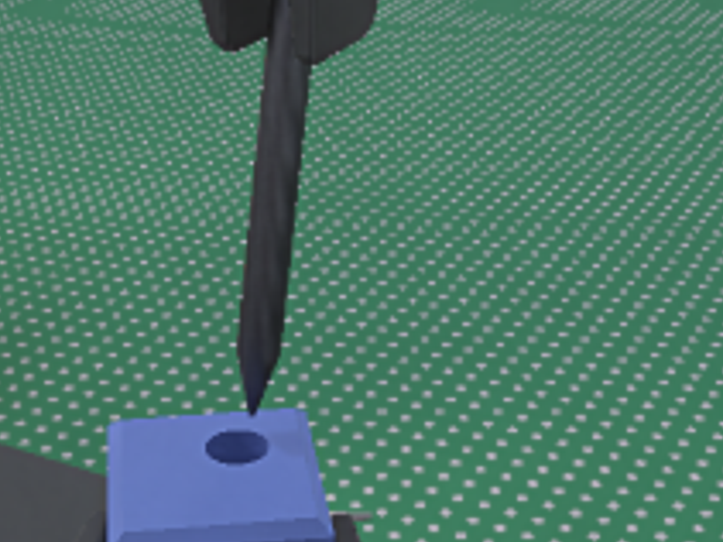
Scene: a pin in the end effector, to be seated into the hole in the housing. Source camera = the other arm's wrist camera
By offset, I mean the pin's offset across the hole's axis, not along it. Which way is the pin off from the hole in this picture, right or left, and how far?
Right, 1.7 mm

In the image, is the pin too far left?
No

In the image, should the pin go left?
Yes

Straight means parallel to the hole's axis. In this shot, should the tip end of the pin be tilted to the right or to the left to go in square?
It should be tilted to the right.

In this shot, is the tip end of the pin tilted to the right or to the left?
It's tilted to the left.

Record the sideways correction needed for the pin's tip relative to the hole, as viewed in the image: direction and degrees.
Right, 7°

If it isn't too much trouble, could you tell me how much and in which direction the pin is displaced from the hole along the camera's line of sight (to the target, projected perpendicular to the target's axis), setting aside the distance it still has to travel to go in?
3.0 mm away from the camera

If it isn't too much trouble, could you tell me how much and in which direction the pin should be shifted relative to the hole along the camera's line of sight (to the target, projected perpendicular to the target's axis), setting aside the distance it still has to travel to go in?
3.0 mm toward the camera

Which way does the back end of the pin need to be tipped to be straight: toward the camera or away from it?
The back end needs to be tipped toward the camera.

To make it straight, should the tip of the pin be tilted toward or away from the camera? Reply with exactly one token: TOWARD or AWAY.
AWAY

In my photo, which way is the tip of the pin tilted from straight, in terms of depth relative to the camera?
Toward the camera
